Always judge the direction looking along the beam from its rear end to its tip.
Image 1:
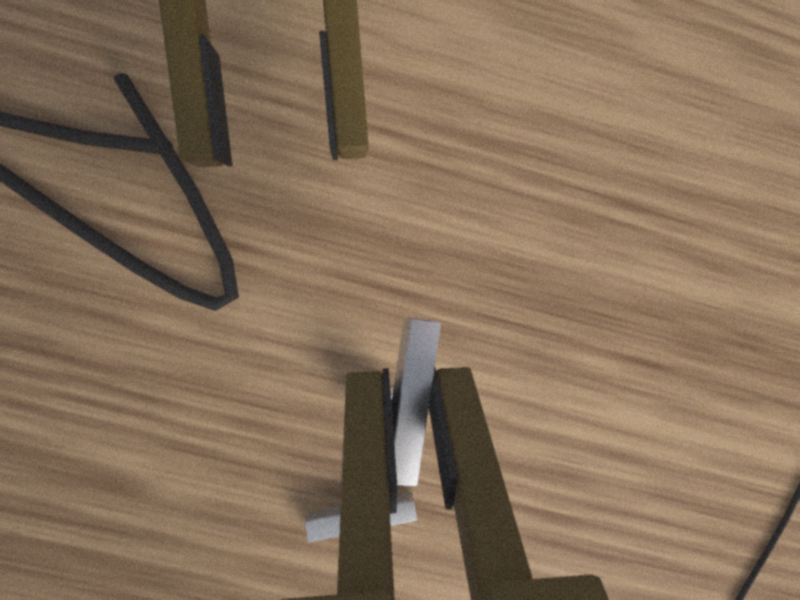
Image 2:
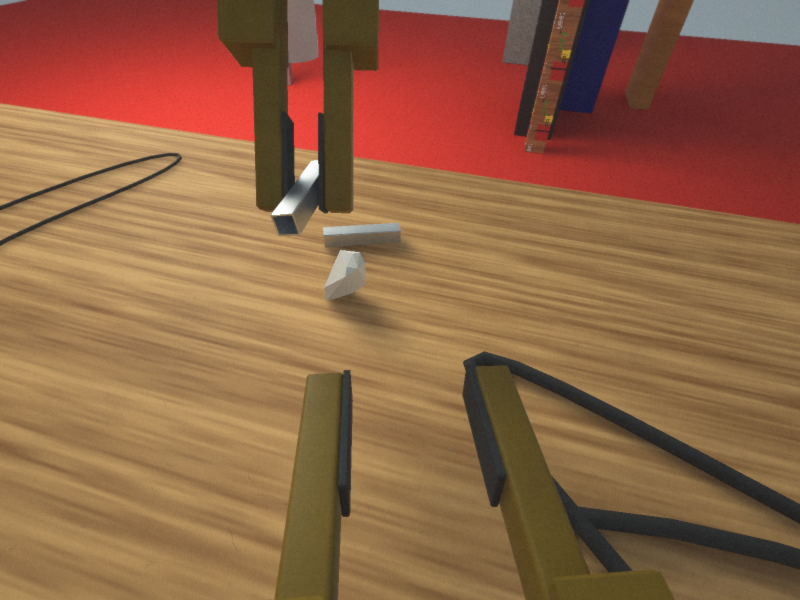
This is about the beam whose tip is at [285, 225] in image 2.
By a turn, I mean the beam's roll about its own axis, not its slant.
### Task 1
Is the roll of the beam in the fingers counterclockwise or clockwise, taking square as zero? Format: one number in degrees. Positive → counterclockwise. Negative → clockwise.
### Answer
-10
